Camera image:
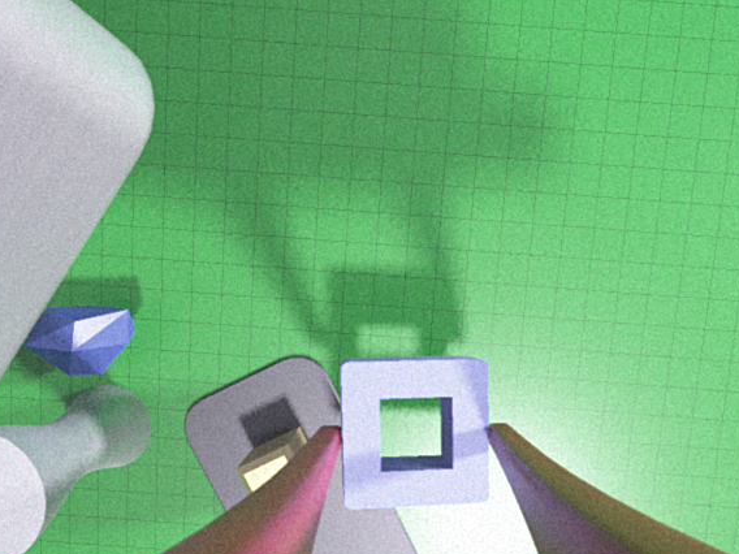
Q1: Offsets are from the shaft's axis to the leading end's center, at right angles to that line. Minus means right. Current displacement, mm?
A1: -34.7 mm

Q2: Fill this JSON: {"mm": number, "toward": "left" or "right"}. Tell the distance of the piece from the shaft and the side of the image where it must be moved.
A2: {"mm": 34.7, "toward": "left"}

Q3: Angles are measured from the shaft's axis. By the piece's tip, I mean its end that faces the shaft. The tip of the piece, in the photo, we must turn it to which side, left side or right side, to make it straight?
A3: right

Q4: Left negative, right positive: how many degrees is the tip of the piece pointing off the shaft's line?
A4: -6°

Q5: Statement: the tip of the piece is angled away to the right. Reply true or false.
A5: false

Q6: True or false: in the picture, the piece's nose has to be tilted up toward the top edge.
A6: True

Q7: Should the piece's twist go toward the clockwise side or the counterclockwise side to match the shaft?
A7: counterclockwise

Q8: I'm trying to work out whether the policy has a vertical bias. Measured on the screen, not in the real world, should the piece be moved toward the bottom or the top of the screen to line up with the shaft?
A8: Bottom

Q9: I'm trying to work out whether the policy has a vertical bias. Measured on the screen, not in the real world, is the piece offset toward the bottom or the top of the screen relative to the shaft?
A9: Top
